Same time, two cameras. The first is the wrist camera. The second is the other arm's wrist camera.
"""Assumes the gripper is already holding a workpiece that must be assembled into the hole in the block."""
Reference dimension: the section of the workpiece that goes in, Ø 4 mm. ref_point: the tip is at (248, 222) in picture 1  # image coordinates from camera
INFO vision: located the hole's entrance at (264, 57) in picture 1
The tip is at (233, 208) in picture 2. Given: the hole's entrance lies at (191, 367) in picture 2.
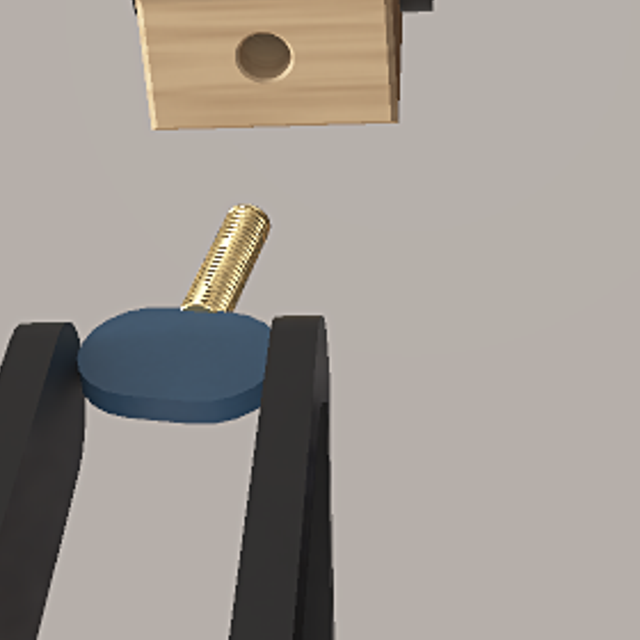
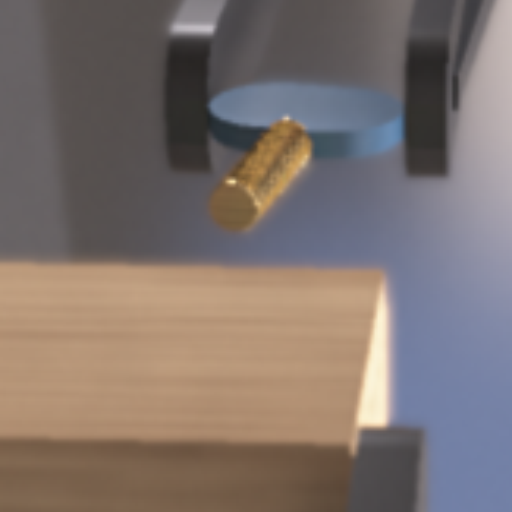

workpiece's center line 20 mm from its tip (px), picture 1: (178, 370)
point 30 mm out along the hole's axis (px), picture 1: (234, 230)
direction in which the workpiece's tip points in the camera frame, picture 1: [0.19, -0.46, 0.87]
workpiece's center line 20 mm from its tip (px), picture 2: (309, 118)
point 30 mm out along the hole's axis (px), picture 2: (249, 191)
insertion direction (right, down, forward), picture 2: [-0.02, 0.32, -0.95]
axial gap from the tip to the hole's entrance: 28.1 mm
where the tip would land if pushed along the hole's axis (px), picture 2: (175, 375)
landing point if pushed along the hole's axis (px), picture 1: (275, 62)
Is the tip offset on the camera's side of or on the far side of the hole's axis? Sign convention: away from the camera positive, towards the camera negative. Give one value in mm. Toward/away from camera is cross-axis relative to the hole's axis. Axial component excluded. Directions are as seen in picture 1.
0.3
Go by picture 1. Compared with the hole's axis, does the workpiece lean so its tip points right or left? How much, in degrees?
right, 10°
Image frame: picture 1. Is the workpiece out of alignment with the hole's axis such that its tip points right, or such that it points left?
right
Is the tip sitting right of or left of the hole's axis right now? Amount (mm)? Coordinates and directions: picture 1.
right, 1.1 mm
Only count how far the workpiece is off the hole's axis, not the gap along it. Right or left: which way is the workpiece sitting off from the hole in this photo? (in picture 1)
right
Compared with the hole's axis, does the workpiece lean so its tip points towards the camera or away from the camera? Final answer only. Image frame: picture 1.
towards
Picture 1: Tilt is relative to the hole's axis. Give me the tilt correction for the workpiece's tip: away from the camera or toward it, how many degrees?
Away from the camera, 2°
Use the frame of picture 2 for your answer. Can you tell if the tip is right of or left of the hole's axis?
left
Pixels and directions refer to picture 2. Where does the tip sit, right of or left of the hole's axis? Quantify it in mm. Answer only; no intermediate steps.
left, 0.8 mm
